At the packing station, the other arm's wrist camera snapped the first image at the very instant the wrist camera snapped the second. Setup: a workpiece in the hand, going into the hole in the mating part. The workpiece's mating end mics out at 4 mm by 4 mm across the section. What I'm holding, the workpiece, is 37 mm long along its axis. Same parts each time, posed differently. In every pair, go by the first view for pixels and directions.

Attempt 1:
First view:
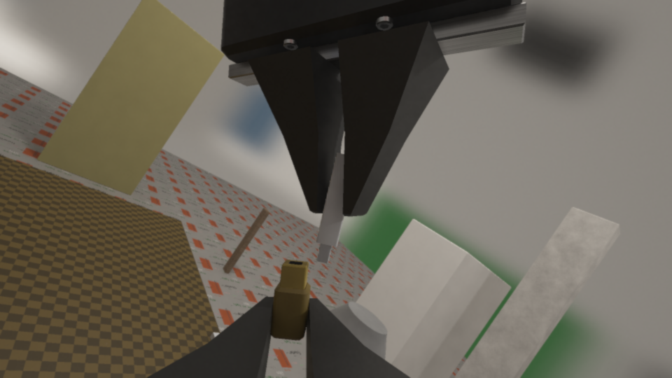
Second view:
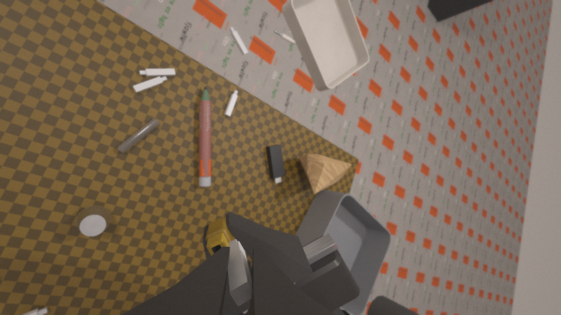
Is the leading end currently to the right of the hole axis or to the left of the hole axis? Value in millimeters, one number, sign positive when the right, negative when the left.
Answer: 8.9
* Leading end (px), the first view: (322, 261)
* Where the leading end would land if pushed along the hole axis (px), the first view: (321, 265)
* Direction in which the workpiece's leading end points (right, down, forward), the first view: [-0.23, 0.97, -0.01]

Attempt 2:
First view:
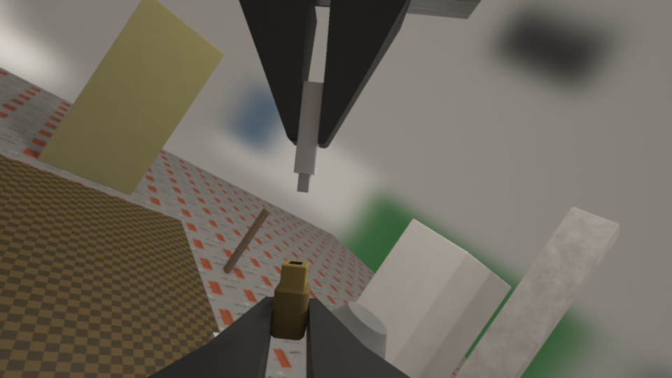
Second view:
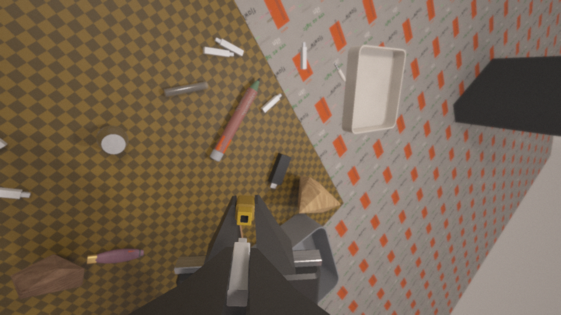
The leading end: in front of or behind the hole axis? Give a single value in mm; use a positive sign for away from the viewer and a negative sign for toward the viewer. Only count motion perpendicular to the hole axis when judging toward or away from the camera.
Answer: 0.0
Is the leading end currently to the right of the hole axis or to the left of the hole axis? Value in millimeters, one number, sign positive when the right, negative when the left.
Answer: 0.0
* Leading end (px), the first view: (303, 192)
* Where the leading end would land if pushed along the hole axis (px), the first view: (295, 262)
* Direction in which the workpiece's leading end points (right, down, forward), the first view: [-0.10, 0.99, -0.01]

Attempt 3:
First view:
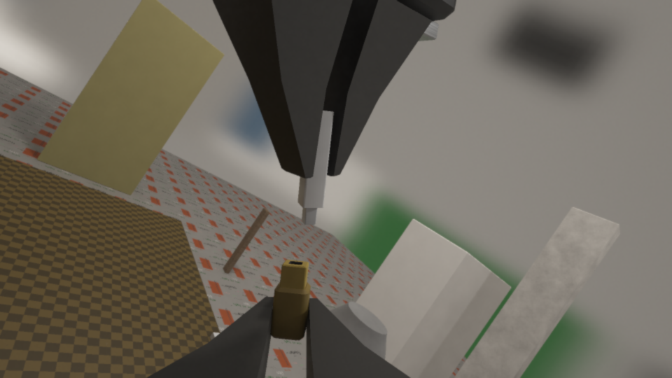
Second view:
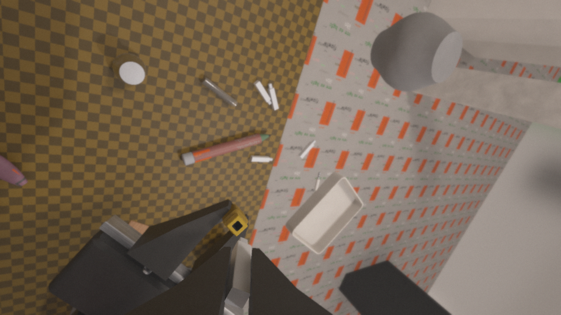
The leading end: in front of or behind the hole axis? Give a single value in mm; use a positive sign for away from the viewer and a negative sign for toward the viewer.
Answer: -2.0
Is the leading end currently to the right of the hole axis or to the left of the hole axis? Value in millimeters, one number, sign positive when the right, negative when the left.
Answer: 2.8
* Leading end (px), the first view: (308, 222)
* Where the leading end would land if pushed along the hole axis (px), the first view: (304, 265)
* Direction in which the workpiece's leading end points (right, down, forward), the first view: [-0.11, 0.96, 0.24]
